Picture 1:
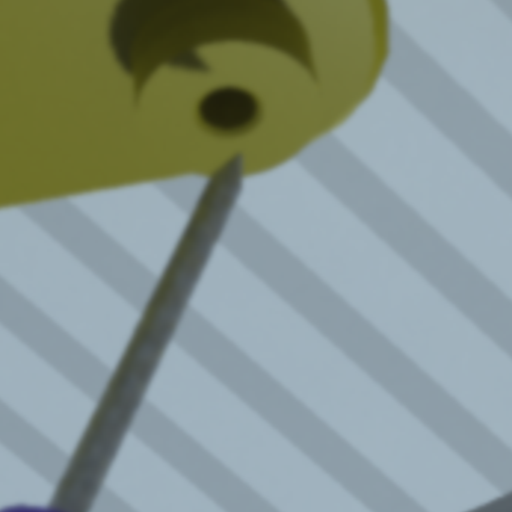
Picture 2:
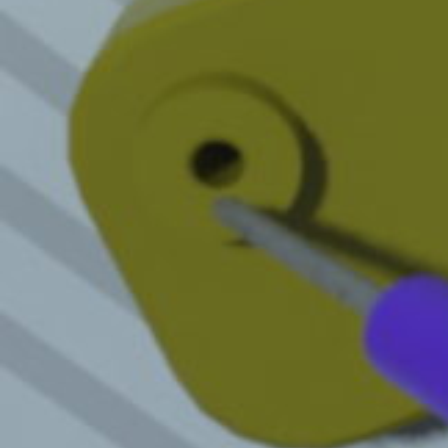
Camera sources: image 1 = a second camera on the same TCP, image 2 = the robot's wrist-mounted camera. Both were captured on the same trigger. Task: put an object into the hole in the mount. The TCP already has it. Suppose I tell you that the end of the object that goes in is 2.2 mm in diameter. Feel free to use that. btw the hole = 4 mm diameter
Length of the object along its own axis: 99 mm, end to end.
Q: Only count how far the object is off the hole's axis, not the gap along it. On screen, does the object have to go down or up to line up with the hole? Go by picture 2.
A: Up

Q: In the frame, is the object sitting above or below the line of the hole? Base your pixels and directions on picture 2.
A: Below

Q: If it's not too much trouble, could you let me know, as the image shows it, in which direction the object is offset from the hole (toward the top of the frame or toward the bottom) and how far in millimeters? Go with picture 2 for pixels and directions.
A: Toward the bottom of the frame, 1.3 mm

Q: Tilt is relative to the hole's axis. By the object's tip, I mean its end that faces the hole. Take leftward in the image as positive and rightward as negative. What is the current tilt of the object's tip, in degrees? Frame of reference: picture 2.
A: 21°

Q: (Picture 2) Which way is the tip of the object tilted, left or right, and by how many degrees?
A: Left, 21 degrees
